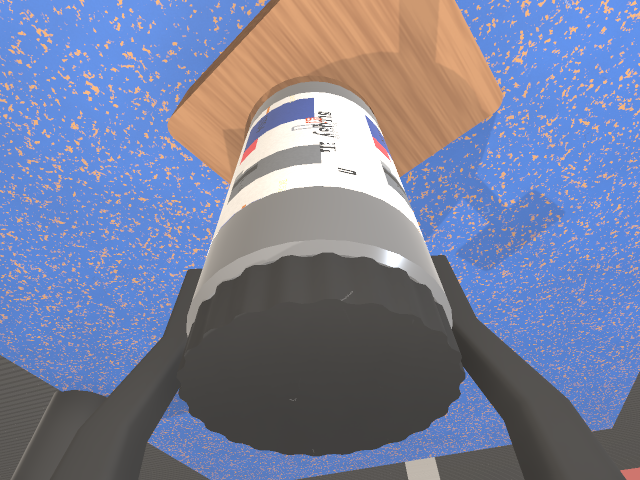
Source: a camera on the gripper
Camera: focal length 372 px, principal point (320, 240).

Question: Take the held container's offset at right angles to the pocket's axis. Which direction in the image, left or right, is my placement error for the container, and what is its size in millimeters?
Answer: Right, 1.0 mm
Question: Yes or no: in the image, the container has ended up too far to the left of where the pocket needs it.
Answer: No
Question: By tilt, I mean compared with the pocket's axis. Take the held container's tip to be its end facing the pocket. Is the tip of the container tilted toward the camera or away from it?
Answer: away
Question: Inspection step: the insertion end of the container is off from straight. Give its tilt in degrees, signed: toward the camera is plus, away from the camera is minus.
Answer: -3.1°
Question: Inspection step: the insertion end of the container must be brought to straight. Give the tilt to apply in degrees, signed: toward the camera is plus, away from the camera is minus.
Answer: 3.1°
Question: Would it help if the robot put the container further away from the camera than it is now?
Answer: No
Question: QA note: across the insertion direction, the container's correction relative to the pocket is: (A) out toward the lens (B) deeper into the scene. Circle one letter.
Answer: A
